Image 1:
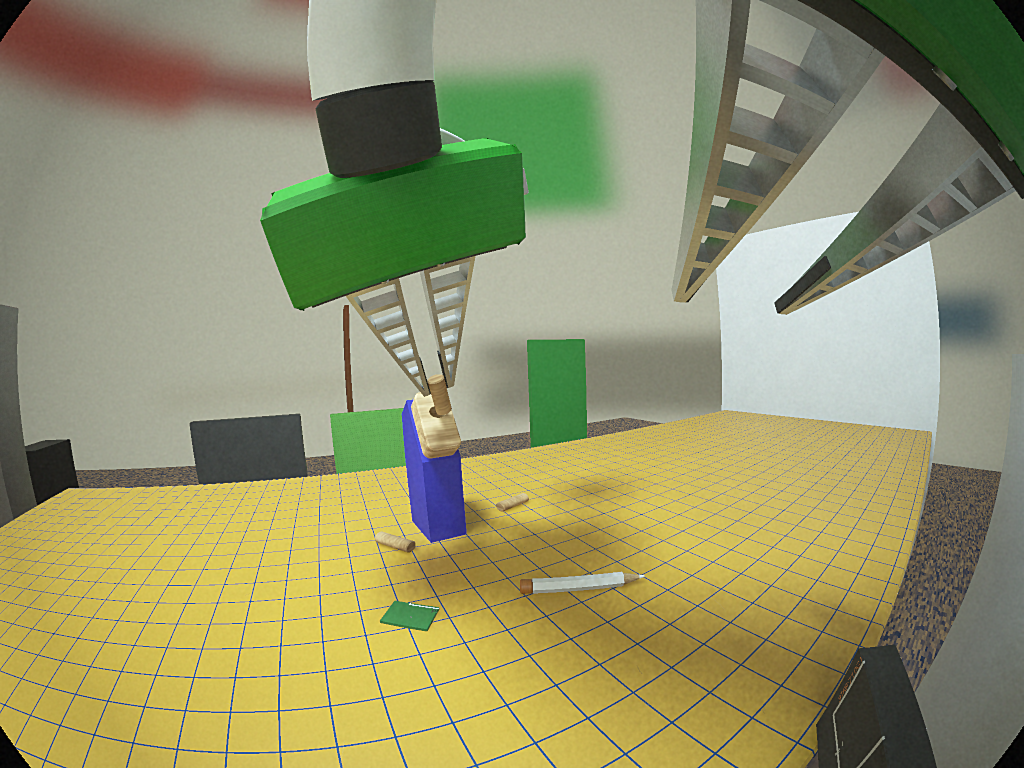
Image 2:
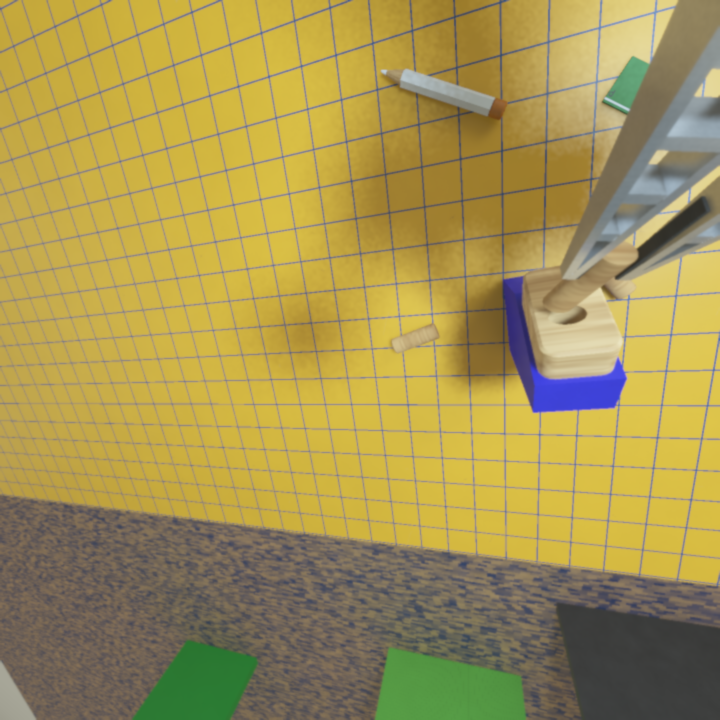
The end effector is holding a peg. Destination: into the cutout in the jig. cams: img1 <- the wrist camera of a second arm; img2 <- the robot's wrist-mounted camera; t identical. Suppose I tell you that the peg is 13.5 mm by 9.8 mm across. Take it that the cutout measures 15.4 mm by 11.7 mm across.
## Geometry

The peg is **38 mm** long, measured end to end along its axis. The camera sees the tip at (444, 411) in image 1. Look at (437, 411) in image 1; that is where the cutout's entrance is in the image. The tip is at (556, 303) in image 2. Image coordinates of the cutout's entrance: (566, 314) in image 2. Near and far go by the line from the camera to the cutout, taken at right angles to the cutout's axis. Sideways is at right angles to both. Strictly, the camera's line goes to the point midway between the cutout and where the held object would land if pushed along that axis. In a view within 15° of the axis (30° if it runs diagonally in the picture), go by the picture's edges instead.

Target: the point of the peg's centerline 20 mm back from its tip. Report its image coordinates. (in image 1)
(439, 394)
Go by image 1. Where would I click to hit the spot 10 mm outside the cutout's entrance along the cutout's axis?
(440, 405)
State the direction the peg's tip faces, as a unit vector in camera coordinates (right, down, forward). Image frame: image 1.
[0.06, 0.71, 0.70]
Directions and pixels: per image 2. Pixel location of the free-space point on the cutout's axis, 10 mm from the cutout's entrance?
(569, 298)
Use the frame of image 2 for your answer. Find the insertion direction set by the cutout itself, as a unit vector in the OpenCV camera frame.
[0.33, 0.59, 0.74]
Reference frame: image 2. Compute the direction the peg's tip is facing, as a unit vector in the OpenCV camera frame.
[-0.02, 0.32, 0.95]
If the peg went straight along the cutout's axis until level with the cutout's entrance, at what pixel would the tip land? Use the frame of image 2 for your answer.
(555, 311)
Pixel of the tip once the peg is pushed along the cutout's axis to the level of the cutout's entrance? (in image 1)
(442, 413)
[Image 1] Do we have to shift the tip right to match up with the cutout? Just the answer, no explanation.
No
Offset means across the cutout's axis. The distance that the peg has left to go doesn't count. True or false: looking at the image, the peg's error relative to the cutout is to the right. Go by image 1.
True
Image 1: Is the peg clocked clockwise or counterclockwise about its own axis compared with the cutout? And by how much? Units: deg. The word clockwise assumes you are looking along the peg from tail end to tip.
3° counterclockwise
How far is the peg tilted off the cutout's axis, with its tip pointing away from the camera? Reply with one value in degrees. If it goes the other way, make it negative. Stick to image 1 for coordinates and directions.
-1
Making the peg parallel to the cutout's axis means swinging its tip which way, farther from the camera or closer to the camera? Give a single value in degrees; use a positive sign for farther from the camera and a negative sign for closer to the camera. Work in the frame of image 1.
+1
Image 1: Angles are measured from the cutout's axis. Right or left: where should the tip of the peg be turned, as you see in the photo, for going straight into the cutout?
left
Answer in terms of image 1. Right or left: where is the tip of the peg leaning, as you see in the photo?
right
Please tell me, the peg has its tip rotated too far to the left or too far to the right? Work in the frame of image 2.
Too far to the left.
